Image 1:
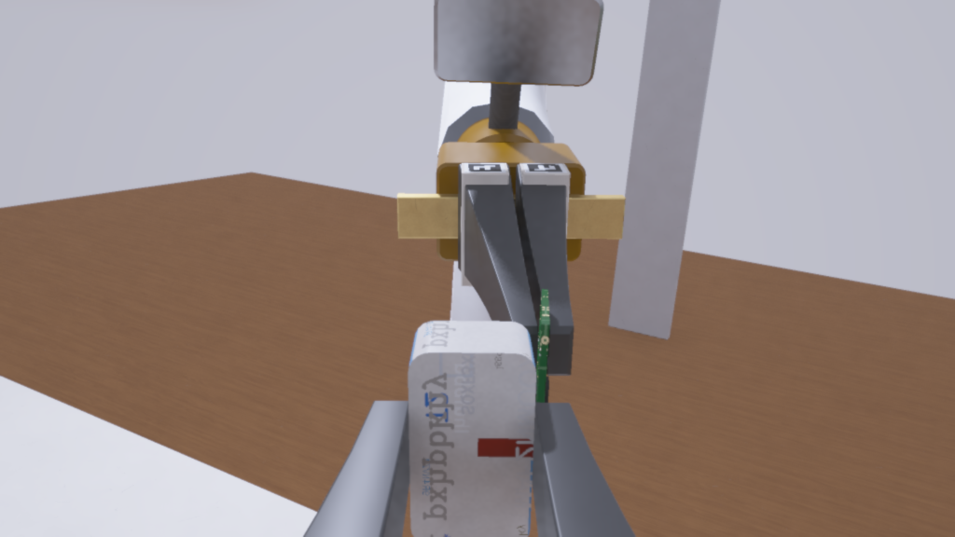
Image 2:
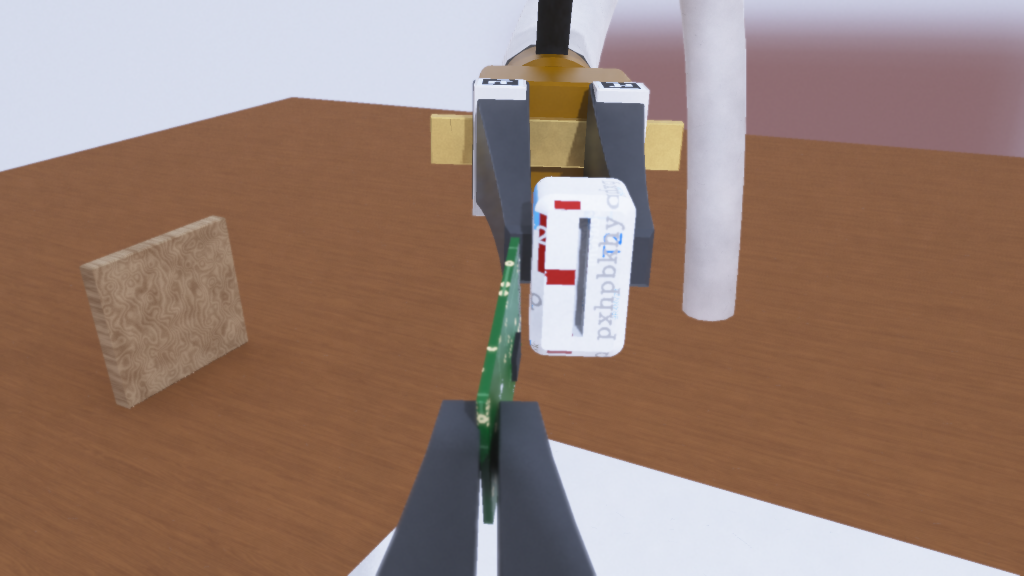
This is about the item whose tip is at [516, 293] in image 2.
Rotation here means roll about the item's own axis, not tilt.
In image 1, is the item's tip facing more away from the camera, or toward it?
Toward
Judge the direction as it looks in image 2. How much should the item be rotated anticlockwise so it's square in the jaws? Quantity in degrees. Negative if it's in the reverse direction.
-3
